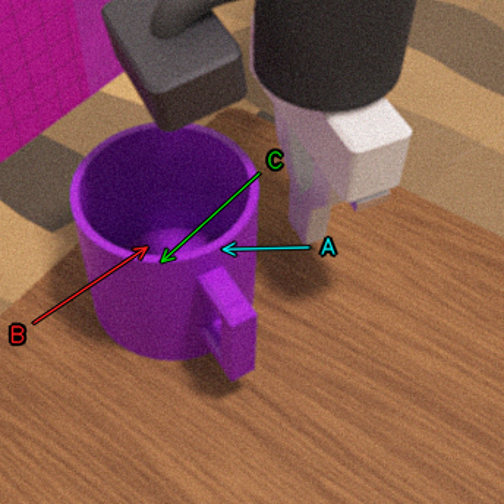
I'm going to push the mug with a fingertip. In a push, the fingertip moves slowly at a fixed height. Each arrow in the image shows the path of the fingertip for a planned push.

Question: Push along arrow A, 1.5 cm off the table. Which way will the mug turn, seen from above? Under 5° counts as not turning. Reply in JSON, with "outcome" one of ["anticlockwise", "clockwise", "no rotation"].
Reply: {"outcome": "anticlockwise"}
